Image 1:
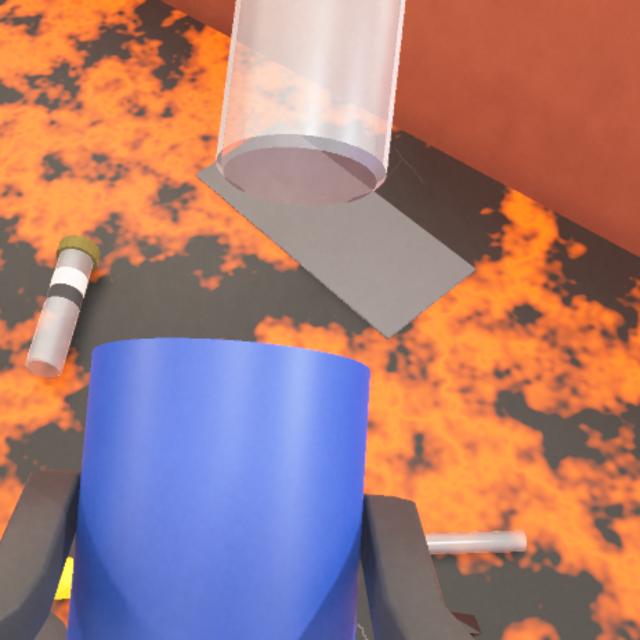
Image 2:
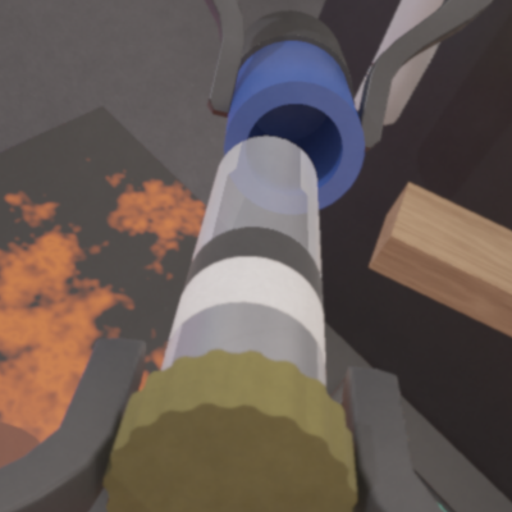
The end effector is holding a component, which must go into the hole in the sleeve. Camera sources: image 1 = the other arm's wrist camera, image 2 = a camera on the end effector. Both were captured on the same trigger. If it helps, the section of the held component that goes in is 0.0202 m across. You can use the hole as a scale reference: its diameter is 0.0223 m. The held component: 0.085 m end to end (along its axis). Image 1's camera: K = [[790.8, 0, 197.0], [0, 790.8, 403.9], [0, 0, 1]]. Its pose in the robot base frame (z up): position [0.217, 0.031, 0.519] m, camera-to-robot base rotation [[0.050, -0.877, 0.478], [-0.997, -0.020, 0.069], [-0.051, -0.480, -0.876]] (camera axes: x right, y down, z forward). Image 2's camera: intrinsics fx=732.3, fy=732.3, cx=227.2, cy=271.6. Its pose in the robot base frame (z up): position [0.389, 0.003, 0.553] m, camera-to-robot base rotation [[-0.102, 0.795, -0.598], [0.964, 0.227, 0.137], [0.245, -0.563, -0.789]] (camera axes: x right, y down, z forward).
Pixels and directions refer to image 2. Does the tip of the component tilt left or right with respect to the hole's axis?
Right

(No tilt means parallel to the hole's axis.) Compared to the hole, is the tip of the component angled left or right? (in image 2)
Right.

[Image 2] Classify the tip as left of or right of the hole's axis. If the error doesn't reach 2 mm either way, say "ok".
Left

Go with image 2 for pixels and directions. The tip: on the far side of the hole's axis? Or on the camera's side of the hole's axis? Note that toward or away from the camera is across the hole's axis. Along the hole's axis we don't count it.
Camera's side

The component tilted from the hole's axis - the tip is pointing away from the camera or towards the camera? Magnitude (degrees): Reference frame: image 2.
Away, 1°
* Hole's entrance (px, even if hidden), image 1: x=230, y=364
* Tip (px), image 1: x=298, y=179
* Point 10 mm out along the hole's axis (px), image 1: x=236, y=280
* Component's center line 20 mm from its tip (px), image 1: x=317, y=19
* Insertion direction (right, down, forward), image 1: [-0.08, 0.99, -0.09]
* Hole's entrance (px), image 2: x=294, y=150
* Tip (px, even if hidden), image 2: x=266, y=183
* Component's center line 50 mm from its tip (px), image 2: x=250, y=314
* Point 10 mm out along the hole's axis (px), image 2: x=295, y=167
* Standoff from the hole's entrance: 22.8 mm
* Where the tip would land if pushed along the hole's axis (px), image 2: x=266, y=143
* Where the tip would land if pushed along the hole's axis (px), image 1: x=286, y=368
